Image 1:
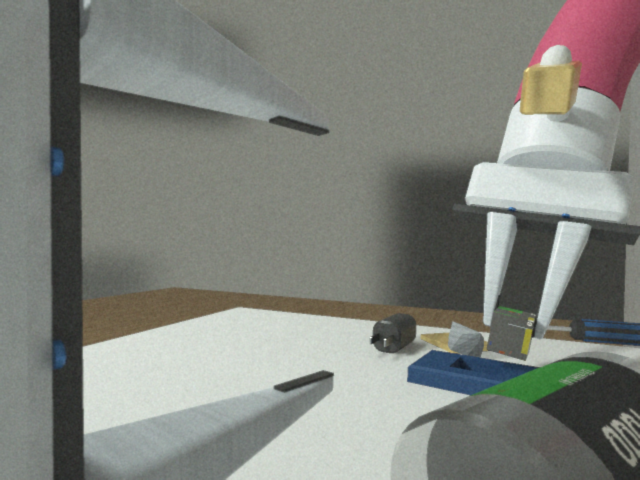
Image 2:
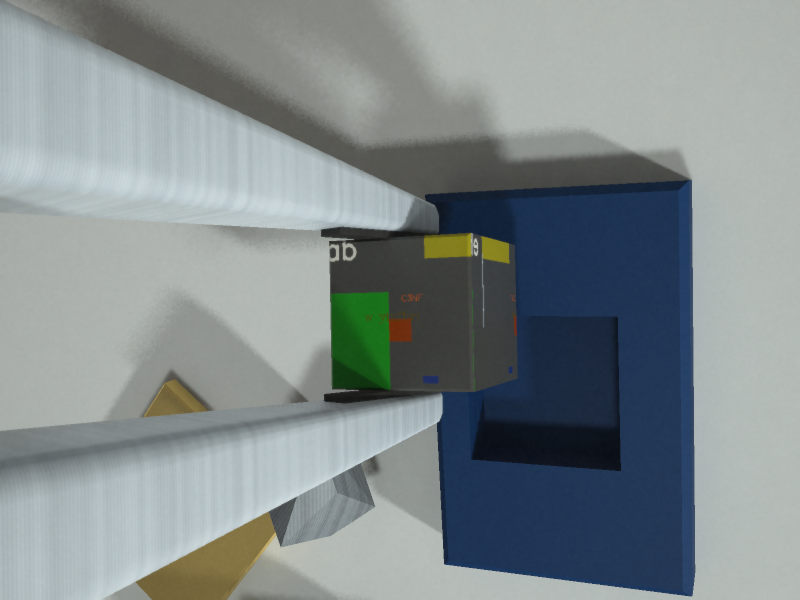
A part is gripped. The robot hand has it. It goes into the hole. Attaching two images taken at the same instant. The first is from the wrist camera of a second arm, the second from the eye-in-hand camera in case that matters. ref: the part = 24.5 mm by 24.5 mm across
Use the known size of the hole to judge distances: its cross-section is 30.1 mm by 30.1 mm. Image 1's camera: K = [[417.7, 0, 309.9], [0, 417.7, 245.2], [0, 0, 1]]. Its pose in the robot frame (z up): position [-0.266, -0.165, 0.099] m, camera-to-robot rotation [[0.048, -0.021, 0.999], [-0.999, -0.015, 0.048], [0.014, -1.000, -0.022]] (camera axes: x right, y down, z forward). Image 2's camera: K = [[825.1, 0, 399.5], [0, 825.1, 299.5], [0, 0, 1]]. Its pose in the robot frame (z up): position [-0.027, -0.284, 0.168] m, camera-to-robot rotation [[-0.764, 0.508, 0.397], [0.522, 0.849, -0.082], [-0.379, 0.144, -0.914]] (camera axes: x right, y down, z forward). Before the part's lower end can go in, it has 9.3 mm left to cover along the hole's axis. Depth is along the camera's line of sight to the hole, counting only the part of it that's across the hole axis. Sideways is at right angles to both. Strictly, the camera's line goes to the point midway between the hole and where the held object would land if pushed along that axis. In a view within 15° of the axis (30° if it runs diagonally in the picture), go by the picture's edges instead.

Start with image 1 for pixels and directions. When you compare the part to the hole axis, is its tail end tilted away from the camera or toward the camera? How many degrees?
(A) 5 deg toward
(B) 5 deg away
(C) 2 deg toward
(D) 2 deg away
C

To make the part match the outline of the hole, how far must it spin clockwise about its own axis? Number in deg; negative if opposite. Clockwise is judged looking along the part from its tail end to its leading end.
1

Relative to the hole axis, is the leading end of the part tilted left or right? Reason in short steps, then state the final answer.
Leading end at (507, 351)
20 mm back along its center line: (513, 323)
If it were straight, that would be at (508, 322)
The difference has a component of 4.8 px right
At about 1.61 px/mm, that's 4.8 / 1.61 = 3.0 mm
Its tail end leans asin(3.0 / 20) = 9° that way, so its leading end points left
So: Left

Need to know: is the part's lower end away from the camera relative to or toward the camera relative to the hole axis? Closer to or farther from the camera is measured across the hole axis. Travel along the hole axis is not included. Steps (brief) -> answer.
Image 1: leading end at (507, 351), hole at (477, 365)
Image 2: leading end at (453, 312), hole at (540, 391)
Let g be the gap along the axis, d the offset away from image 1's camera, and s the offset to the right in image 1
s ≈ 19.2 mm
In image 1 it looks 11.7 mm out along the axis: 0.96 g + 0.27 d - 0.01 s = 11.7
In image 2 it looks -0.1 mm out along the axis: 0.33 g + 0.74 d - 0.59 s = -0.1
Solving: g = 9.3 mm, d = 11.0 mm
So: Away
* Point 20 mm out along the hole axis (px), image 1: (477, 336)
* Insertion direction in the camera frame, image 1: [-0.01, 1.00, 0.02]
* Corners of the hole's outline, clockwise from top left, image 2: (464, 315), (617, 316), (620, 471), (471, 459)
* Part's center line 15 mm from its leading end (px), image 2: (426, 313)
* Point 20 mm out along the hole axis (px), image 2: (515, 419)
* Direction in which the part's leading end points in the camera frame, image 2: [0.38, 0.01, 0.92]
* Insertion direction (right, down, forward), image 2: [0.38, -0.14, 0.91]
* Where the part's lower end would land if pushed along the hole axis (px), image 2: (468, 305)
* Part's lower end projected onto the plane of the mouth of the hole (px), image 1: (507, 364)
